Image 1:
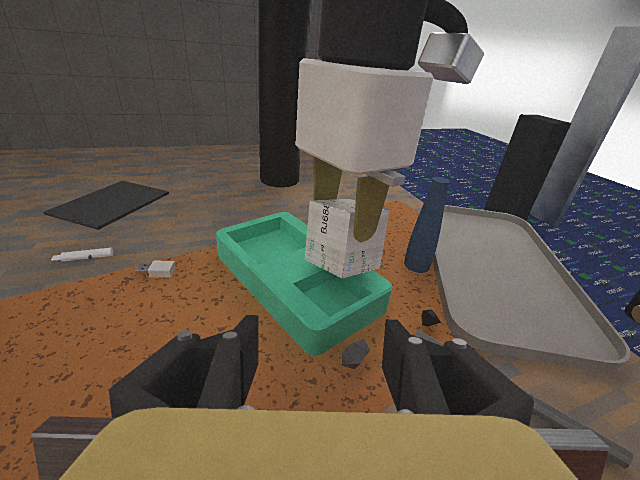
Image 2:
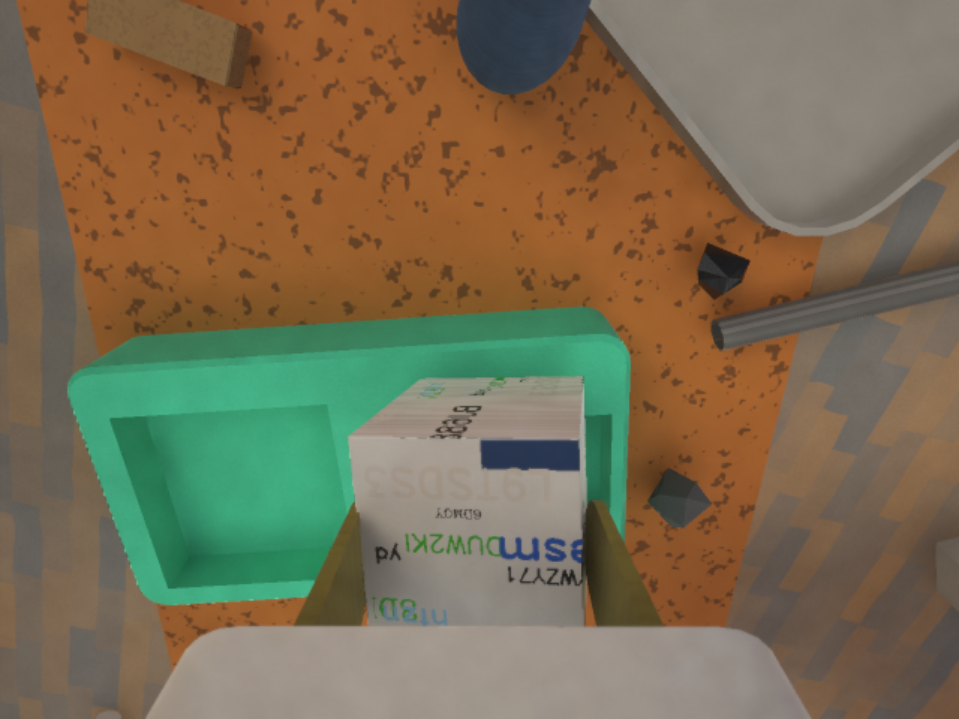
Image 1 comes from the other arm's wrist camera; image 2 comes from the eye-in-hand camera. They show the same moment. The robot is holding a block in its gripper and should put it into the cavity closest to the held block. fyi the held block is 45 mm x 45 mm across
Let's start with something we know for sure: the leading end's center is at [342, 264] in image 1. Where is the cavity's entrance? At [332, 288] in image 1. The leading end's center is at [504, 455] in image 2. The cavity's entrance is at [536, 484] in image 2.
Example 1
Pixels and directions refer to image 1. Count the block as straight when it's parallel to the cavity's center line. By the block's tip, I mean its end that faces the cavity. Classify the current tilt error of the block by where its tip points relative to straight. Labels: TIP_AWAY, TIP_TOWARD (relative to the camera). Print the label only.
TIP_TOWARD
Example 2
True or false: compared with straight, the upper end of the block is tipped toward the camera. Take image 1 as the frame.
False
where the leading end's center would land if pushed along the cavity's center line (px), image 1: [340, 274]
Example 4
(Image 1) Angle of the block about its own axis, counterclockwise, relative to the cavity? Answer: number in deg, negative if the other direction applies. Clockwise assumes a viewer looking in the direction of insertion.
1
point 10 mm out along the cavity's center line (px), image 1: [333, 278]
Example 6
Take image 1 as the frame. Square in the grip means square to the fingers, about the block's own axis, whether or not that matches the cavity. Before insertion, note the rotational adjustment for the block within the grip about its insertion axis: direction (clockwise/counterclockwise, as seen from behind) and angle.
Clockwise, 4°
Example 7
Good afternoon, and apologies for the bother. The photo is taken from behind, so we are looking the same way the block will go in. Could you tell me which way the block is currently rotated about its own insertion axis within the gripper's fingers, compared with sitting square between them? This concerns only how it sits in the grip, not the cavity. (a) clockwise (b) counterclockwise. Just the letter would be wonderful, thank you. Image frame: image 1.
b
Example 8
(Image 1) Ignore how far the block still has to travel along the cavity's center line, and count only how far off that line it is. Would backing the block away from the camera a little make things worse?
Yes
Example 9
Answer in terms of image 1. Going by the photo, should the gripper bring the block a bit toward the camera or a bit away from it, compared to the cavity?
A bit toward the camera, 20 mm.
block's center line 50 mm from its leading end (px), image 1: [349, 205]
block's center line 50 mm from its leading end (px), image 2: [466, 546]
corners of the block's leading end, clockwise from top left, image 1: [304, 259], [342, 252], [380, 268], [342, 278]
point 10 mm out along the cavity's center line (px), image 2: [540, 504]
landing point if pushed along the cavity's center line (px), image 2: [502, 435]
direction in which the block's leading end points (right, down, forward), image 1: [-0.10, 0.95, 0.29]
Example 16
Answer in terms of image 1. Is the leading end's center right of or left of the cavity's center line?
right
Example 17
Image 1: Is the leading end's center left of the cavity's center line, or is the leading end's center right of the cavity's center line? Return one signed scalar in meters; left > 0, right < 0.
-0.005
